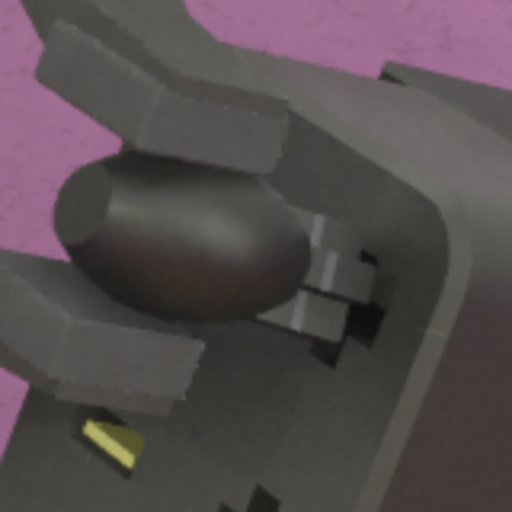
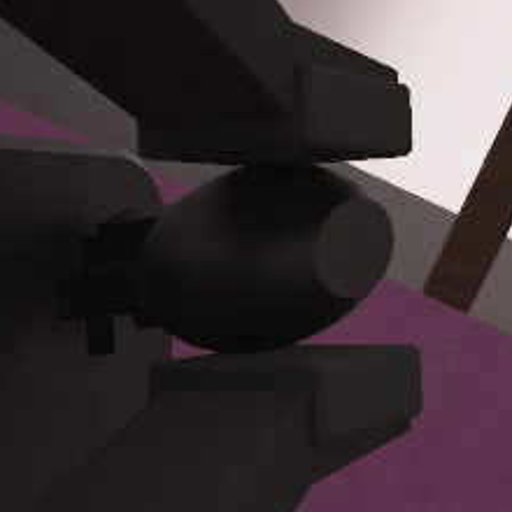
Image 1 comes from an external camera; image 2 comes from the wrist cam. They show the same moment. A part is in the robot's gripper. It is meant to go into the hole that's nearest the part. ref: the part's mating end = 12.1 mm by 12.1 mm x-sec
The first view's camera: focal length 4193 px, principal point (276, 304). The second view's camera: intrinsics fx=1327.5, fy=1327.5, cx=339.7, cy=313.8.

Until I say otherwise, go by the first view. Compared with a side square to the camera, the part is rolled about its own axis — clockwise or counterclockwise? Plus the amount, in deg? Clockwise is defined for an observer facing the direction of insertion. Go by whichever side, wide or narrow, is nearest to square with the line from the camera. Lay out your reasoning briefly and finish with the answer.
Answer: Across its tip, its midline runs from (331, 340) to (354, 233)
Square to the camera, that would run from (326, 339) to (359, 233)
So it's rolled about 10° counterclockwise
So: counterclockwise, 10°

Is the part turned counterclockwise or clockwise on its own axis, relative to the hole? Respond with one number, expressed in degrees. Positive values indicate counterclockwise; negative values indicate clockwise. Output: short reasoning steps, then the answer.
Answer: Across its tip, its midline runs from (331, 340) to (354, 233)
Matched to the hole, that would run from (321, 336) to (365, 236)
So it's rolled about 22° counterclockwise
So: 22

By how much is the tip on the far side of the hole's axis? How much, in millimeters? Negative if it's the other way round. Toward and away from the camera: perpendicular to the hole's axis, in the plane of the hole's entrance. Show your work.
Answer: The first view: tip at (343, 286), hole at (343, 306)
The second view: tip at (127, 270), hole at (98, 295)
Let g be the gap along the axis, d the offset away from the first view's camera, and s the offset downward in the first view
s ≈ -2.0 mm
In the first view it looks 0.4 mm out along the axis: 0.75 g + 0.66 d = 0.4
In the second view it looks 3.1 mm out along the axis: 0.78 g - 0.59 d + 0.19 s = 3.1
Solving: g = 2.6 mm, d = -2.4 mm
So: -2.4

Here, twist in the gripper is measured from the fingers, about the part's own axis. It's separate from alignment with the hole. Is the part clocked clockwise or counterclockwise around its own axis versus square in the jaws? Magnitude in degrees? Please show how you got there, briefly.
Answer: Across its tip, its midline runs from (331, 340) to (354, 233)
Square in the fingers, that would run from (321, 336) to (365, 236)
So it's rolled about 22° counterclockwise
So: counterclockwise, 22°

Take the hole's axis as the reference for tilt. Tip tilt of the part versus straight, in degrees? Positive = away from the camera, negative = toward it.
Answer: -11°
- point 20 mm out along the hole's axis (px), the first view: (198, 278)
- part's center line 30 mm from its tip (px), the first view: (96, 208)
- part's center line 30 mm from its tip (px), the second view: (341, 248)
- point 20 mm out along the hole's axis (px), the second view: (258, 291)
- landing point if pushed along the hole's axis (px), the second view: (107, 270)
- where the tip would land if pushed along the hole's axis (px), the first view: (362, 290)

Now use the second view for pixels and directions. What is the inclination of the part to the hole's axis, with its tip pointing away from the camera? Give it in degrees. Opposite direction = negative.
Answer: 12
